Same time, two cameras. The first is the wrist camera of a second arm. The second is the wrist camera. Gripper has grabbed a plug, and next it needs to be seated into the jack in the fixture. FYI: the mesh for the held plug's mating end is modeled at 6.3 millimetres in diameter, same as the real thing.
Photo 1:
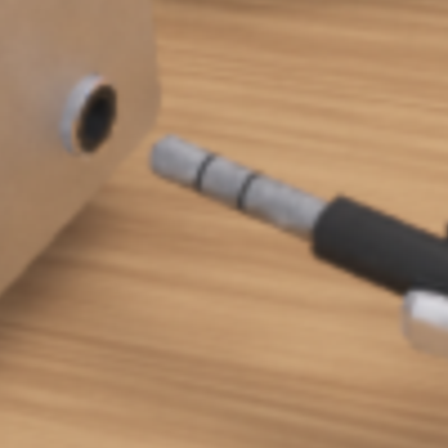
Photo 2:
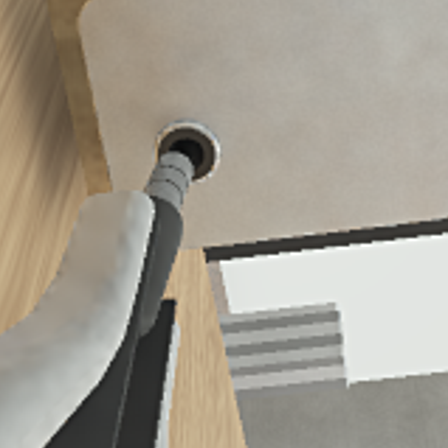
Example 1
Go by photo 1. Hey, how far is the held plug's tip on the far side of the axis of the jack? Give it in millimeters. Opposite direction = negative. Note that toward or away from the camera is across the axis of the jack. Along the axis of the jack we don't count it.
-1

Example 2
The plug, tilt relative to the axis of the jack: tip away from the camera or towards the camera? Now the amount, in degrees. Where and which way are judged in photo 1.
4 deg away

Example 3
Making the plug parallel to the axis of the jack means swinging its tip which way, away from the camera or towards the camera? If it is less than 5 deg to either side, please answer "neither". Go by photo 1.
neither

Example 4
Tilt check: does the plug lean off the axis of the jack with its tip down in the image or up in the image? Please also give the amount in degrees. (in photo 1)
4 deg up

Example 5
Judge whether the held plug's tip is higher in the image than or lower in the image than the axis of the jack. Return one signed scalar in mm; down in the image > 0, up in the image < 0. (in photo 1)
2

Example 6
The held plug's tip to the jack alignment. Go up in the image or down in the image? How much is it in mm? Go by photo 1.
2 mm up
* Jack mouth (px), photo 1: [97, 119]
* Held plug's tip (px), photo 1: [158, 153]
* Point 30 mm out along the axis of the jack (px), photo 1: [272, 177]
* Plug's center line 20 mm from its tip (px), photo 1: [271, 201]
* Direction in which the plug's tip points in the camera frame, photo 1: [-0.77, -0.40, 0.50]
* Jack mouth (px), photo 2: [186, 154]
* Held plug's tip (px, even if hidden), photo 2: [175, 169]
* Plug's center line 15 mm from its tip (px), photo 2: [163, 195]
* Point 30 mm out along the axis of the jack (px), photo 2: [169, 223]
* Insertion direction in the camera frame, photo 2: [0.01, -0.33, 0.94]
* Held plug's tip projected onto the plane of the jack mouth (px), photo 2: [181, 144]
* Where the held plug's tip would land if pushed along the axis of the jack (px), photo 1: [89, 130]
